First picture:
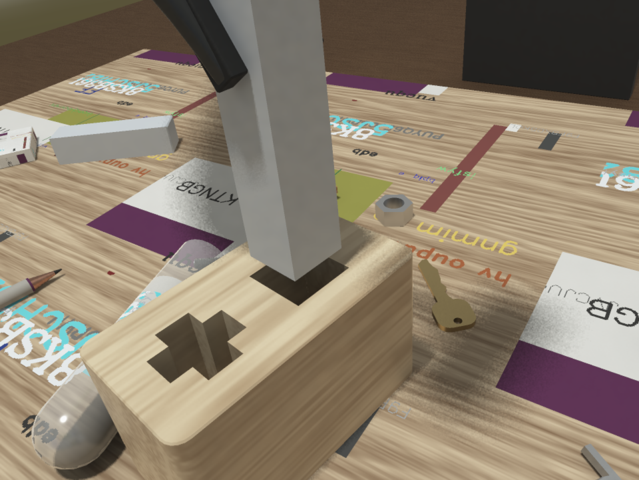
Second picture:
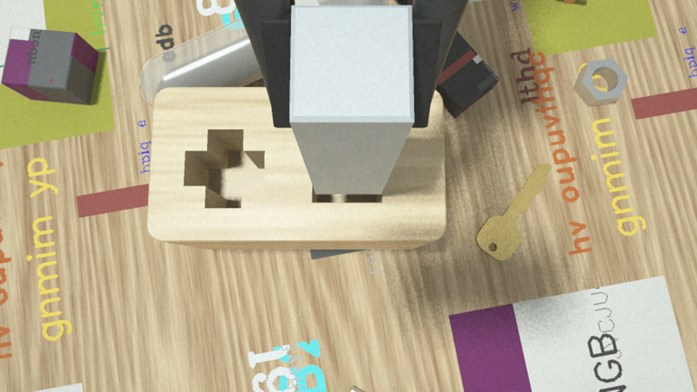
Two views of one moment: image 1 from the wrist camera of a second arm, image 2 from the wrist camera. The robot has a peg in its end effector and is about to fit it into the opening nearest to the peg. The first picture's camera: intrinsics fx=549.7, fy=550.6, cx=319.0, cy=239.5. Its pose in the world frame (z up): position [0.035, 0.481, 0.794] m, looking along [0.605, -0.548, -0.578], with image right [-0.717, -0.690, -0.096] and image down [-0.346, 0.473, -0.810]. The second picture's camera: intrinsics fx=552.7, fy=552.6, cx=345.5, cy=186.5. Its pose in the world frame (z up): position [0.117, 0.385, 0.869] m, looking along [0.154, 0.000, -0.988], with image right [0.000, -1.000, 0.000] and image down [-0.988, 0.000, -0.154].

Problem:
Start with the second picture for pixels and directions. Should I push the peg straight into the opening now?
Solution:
Yes. It's lined up and straight, so push it straight in.
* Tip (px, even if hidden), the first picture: (296, 254)
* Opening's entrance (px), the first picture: (299, 272)
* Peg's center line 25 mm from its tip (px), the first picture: (286, 192)
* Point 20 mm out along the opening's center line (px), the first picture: (291, 225)
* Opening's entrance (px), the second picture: (347, 168)
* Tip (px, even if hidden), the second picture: (348, 162)
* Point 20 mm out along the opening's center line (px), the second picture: (347, 156)
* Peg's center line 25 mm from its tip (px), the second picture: (349, 146)
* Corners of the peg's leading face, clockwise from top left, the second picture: (318, 133), (378, 133), (378, 192), (318, 192)
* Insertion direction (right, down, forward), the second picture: [0.00, 0.15, 0.99]
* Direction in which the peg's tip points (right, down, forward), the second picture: [0.00, 0.16, 0.99]
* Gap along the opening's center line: 7.4 mm
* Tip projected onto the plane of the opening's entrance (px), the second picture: (348, 166)
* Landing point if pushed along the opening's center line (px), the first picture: (298, 270)
